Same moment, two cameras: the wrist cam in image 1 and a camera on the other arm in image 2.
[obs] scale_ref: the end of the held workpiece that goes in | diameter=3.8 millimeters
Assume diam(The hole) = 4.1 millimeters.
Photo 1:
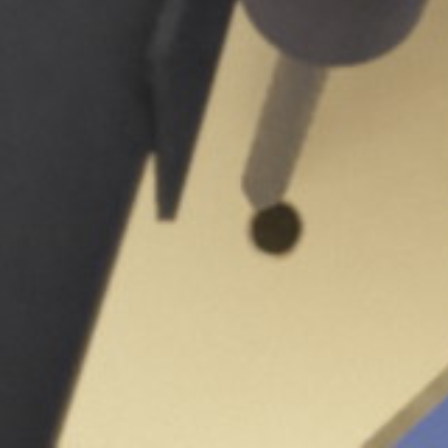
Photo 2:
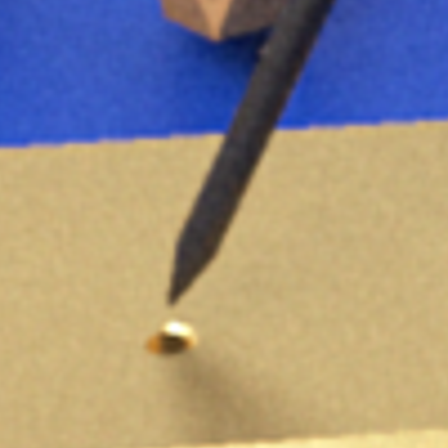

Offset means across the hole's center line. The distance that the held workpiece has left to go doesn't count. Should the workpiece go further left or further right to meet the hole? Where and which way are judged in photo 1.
right
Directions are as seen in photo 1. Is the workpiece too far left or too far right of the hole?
left
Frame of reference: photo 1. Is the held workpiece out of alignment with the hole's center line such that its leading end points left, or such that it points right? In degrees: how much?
13° left
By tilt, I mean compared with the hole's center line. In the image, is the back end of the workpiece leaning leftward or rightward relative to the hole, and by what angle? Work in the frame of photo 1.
Rightward, 13°
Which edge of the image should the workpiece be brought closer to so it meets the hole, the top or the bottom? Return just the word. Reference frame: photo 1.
bottom
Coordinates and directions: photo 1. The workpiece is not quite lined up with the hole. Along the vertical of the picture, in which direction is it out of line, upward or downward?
Upward
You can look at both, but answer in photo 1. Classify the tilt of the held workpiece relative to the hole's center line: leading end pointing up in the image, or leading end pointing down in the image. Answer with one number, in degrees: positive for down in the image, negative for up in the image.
27
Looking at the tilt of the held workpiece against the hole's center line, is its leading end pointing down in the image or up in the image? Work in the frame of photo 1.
down
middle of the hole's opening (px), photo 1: (275, 229)
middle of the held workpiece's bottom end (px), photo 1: (256, 208)
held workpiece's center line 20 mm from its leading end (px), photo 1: (288, 108)
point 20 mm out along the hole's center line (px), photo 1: (238, 276)
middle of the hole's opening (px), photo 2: (168, 340)
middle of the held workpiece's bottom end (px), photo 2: (169, 306)
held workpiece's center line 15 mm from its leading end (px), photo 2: (240, 153)
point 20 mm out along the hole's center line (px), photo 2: (154, 134)
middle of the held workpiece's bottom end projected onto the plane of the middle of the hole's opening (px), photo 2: (170, 326)
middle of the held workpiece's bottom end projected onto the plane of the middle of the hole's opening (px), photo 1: (259, 204)
